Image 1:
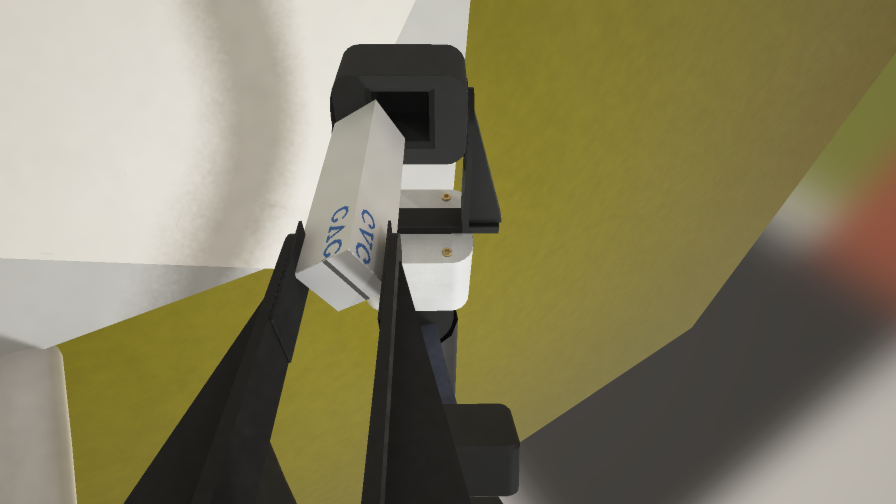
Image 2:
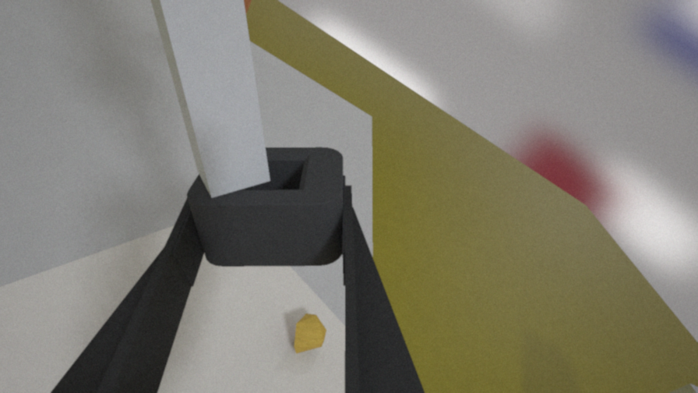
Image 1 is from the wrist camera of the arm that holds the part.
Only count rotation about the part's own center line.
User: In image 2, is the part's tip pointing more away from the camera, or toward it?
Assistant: away
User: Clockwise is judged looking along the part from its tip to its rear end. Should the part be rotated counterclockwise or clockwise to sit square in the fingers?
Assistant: counterclockwise
